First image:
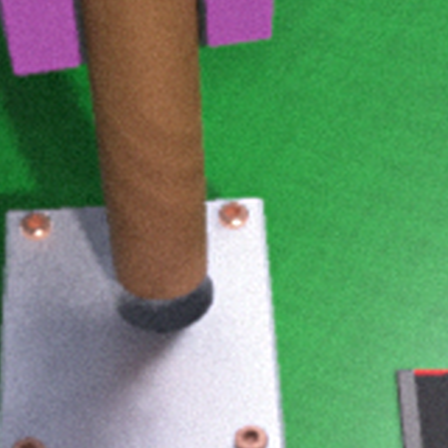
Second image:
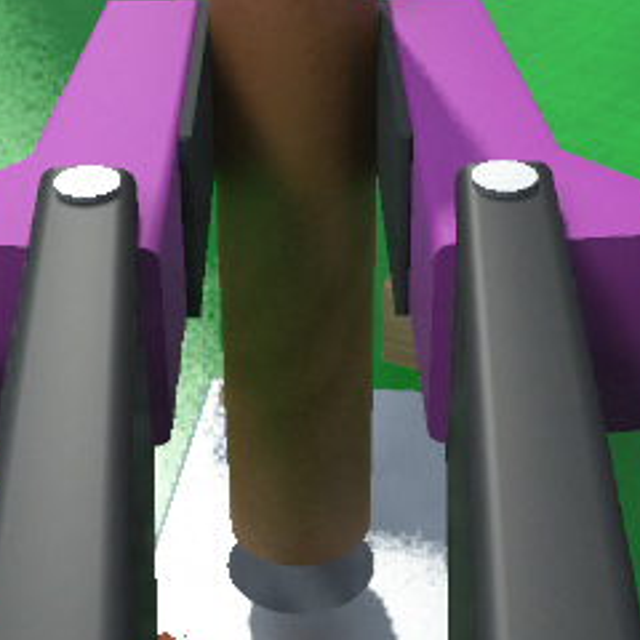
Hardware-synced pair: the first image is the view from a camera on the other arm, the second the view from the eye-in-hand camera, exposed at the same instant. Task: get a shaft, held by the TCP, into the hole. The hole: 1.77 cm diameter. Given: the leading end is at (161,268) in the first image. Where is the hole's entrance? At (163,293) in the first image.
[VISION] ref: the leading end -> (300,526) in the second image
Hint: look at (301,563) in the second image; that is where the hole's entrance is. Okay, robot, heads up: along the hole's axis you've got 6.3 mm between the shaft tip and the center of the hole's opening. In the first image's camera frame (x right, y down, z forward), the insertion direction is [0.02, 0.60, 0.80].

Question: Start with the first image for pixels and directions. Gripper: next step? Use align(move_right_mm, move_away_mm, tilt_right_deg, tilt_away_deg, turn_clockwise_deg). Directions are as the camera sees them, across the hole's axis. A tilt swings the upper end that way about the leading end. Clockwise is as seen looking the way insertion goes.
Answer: align(0.0, -0.1, 0, 0, 0)
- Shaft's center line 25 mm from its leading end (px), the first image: (151,160)
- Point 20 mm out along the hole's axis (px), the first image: (156,211)
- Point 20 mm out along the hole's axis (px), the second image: (299,437)
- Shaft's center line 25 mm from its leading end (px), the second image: (298,357)
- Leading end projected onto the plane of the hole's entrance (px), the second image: (300,564)
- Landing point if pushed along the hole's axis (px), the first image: (163,292)
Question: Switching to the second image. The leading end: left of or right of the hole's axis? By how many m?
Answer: 0.000 m
